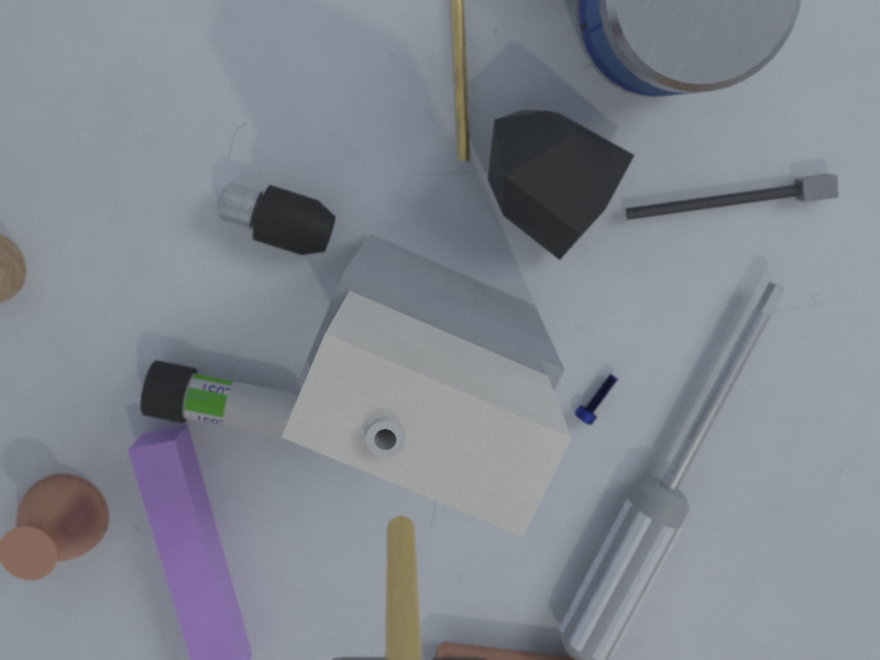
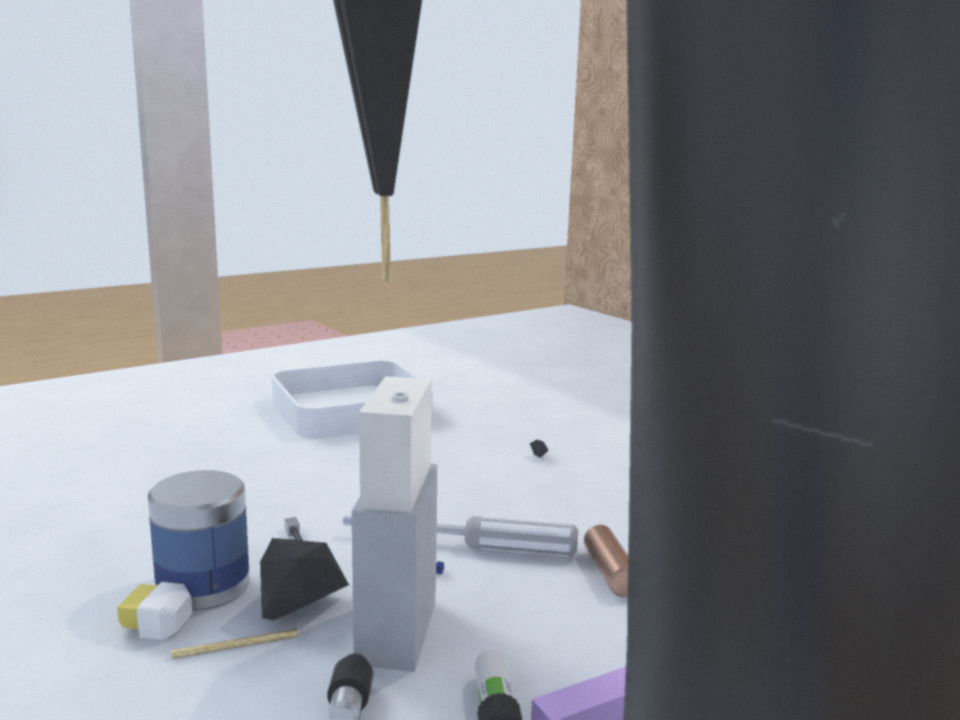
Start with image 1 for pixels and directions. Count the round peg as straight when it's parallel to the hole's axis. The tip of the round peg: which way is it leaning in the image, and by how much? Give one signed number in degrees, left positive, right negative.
3°
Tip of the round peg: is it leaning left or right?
Left.
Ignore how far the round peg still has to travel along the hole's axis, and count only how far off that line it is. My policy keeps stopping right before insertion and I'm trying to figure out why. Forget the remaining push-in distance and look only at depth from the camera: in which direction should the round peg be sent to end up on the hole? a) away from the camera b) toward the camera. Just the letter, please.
a
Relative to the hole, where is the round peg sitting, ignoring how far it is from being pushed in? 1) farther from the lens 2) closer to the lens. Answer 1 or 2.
2
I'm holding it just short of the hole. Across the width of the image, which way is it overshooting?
To the right.
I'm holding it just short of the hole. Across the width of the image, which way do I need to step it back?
To the left.
